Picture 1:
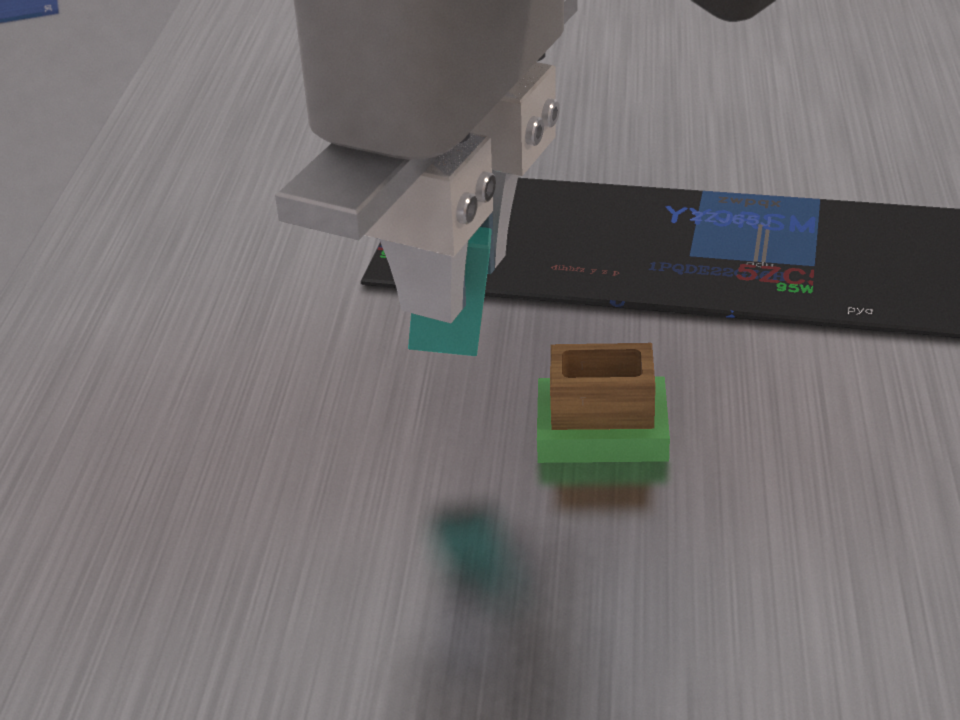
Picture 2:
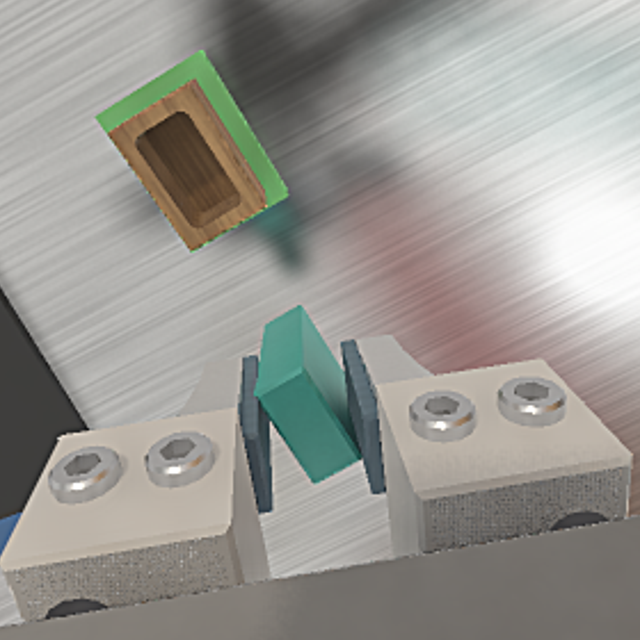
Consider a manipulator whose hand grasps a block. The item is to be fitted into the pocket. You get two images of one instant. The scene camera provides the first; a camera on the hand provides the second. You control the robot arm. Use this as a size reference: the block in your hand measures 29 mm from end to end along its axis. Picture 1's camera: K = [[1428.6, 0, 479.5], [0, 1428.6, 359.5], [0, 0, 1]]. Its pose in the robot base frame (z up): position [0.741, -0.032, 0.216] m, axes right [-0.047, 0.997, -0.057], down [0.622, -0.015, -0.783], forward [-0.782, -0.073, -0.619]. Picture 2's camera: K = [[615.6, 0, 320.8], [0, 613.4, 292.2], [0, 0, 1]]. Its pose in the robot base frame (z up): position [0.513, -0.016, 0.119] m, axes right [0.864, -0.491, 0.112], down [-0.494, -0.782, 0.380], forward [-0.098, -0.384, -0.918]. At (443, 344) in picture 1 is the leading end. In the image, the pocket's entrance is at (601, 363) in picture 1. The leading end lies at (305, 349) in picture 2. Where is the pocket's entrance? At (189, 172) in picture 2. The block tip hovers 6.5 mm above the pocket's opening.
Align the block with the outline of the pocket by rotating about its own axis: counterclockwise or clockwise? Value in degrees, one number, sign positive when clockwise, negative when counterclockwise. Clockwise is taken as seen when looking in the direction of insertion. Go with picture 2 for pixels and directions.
0
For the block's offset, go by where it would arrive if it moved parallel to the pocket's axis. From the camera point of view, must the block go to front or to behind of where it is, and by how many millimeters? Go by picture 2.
To front, 29.1 mm
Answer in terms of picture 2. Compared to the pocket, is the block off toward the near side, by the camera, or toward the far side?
Toward the far side, 29.1 mm.
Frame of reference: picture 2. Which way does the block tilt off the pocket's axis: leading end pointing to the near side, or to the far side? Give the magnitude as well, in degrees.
Far side, 8 degrees
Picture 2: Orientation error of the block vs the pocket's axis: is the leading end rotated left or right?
Right
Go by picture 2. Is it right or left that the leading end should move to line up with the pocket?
Left
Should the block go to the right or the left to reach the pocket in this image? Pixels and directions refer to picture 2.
The left
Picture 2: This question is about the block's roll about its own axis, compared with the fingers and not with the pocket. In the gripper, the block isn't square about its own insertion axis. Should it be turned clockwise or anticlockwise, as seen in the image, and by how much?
clockwise, 23°
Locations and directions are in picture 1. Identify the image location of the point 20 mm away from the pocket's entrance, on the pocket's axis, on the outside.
(601, 289)
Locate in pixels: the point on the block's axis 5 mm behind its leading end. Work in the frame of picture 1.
(445, 326)
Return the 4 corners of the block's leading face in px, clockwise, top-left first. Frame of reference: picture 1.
(412, 331), (476, 338), (474, 356), (409, 350)
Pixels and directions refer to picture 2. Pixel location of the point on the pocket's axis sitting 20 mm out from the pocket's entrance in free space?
(176, 202)
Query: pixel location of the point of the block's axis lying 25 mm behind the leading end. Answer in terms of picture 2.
(308, 413)
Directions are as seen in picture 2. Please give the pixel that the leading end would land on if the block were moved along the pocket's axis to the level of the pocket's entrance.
(302, 332)
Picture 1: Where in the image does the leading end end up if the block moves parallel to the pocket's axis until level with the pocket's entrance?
(445, 367)
